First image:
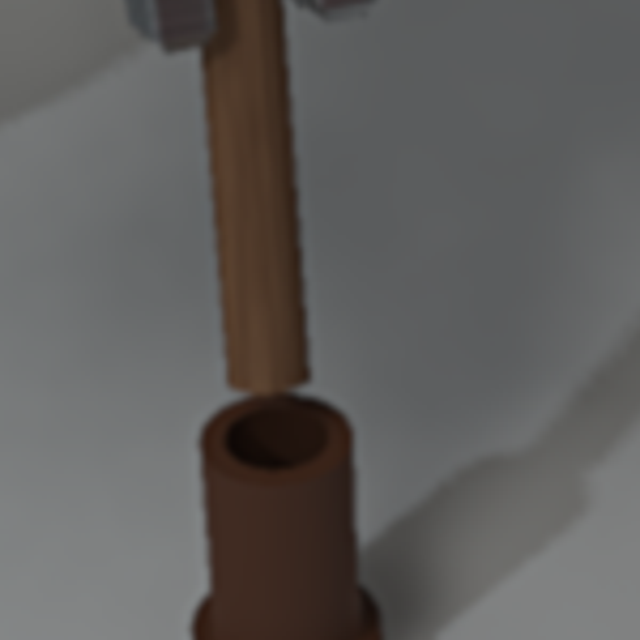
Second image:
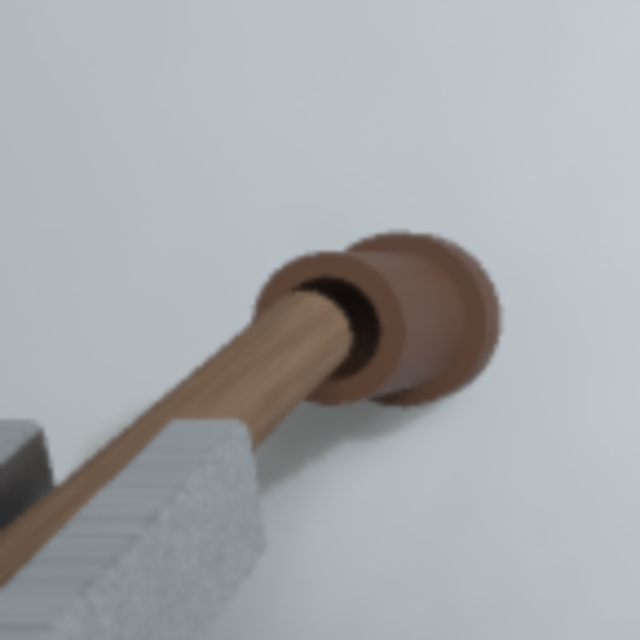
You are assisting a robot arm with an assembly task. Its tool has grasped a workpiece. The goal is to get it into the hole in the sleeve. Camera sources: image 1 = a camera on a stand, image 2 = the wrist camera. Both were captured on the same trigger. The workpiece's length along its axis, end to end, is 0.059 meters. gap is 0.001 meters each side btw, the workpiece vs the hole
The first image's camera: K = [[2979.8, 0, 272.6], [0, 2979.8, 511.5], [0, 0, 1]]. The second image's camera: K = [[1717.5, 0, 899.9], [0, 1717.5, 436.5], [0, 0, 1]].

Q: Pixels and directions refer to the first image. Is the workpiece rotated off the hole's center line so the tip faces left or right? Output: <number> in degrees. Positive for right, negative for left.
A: 1

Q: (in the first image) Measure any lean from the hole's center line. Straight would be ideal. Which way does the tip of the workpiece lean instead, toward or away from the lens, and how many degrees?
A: Toward the lens, 18°

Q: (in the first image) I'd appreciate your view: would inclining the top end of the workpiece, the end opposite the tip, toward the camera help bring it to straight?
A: Yes

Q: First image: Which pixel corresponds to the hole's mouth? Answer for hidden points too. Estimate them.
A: (276, 438)

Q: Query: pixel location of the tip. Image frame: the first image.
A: (269, 381)

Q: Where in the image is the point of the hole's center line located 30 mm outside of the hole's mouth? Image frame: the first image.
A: (260, 138)

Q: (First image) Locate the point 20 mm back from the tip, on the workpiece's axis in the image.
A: (251, 150)

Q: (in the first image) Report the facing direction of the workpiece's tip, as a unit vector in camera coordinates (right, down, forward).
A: [0.07, 0.94, 0.35]

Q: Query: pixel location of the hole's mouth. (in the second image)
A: (328, 329)

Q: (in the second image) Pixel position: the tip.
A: (308, 332)

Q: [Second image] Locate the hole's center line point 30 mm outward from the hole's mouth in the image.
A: (186, 347)

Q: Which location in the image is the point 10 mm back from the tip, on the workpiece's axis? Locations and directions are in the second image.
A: (260, 376)

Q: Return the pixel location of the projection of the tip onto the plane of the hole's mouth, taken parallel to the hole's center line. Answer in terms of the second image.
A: (332, 329)

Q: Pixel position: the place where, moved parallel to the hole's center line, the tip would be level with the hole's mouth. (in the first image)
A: (272, 438)
